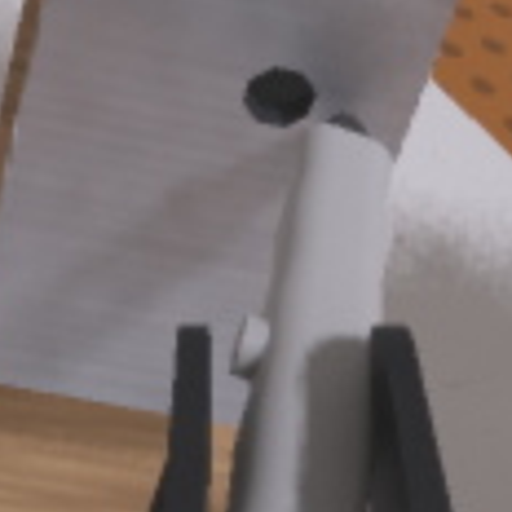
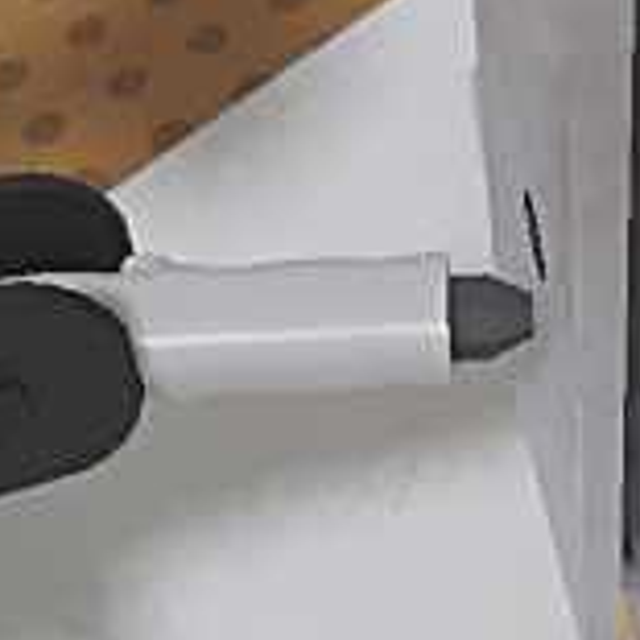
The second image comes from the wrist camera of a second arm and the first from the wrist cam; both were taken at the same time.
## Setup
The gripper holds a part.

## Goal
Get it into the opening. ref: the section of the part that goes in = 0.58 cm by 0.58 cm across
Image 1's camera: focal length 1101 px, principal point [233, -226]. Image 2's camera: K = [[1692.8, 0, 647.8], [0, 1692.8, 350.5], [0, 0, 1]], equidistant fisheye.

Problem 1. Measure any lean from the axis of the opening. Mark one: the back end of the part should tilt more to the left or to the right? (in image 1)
right
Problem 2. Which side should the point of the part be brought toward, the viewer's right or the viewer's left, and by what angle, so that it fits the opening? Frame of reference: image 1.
The viewer's left, 10°
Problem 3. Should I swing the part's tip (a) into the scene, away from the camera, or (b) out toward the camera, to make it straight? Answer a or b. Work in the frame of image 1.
b
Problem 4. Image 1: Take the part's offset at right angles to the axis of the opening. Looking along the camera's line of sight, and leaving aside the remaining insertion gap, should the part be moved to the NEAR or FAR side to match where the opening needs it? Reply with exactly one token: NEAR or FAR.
NEAR
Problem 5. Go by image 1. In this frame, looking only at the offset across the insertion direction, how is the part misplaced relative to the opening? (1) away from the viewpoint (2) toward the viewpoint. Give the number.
1
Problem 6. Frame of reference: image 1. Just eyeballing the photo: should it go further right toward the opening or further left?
It should go further left.
